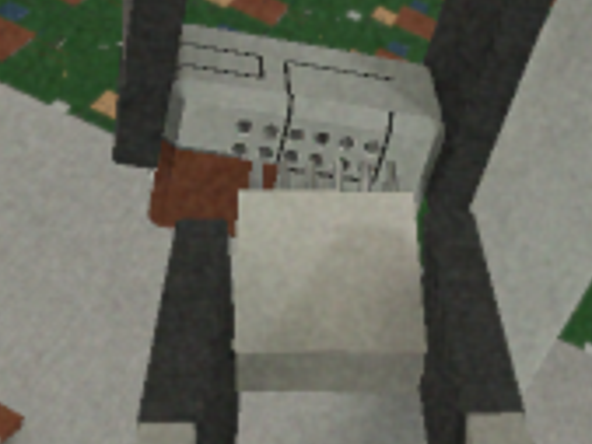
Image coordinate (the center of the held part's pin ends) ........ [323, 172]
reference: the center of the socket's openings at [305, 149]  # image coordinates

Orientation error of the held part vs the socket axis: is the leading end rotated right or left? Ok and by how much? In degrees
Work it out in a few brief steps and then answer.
Leading end at [323, 172]
30 mm back along its center line: [328, 352]
If it were straight, that would be at [343, 325]
The difference has a component of 18.4 px left
At about 8.63 px/mm, that's 18.4 / 8.63 = 2.1 mm
Its rear end leans asin(2.1 / 30) = 4° that way, so its leading end points right
Answer: 4 degrees right
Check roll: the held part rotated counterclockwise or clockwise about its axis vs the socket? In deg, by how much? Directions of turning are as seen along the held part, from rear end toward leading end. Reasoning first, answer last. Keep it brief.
Across its leading end, its midline runs from [256, 171] to [389, 173]
Matched to the socket, that would run from [258, 161] to [387, 183]
So it's rolled about 11° counterclockwise
Answer: 11 degrees counterclockwise
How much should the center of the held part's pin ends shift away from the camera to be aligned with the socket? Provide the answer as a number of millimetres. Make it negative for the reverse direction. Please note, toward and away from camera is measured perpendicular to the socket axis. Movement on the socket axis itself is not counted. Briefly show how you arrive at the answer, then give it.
Leading end at [323, 172], socket at [305, 149]
Gap along the axis ≈ 4.9 mm
Pushed straight in, it lands at [320, 151]
Its miss has a component of 4.3 px farther from the camera
Scale that way ≈ 6.22 px/mm
Offset = 4.3 / 6.22 = 0.7 mm
Answer: -0.7
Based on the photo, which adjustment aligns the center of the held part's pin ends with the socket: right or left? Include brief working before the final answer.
Leading end at [323, 172], socket at [305, 149]
Gap along the axis ≈ 4.9 mm
Pushed straight in, it lands at [320, 151]
Its miss has a component of 14.4 px right
Scale that way ≈ 7.45 px/mm
Offset = 14.4 / 7.45 = 1.9 mm
Answer: left
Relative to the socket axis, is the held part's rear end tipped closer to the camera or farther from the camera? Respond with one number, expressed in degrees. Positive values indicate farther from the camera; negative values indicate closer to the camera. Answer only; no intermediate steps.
+8
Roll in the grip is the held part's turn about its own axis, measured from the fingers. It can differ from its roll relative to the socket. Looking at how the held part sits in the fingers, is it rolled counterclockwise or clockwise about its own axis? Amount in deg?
4 degrees clockwise
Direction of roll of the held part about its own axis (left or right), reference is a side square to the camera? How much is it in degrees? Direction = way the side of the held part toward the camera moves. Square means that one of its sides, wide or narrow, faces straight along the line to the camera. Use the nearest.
4 degrees right
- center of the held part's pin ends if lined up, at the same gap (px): [308, 170]
